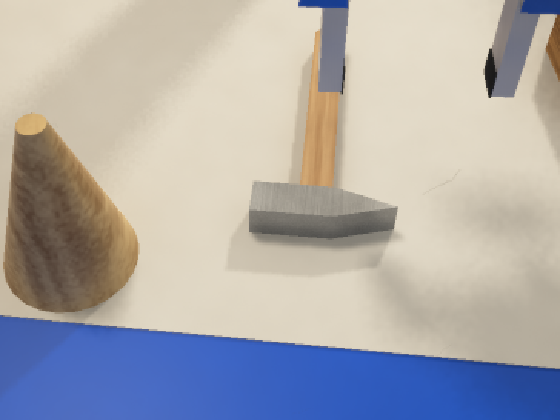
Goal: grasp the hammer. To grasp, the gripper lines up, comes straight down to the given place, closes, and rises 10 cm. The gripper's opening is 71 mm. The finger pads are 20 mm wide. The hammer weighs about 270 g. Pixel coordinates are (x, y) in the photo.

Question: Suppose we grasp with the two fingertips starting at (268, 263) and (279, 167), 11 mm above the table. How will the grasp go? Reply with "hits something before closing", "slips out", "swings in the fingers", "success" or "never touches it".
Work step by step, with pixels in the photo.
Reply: Way in: clear.
The fingers overlap it by 11 mm from their tips.
Width at the pads: 21 mm
Once gripped, the pads press on it head-on.
Weight: about 270 g
Center of mass: (310, 200), 22 mm horizontally from the middle of where it's gripped
The pads can hold that.
Answer: success
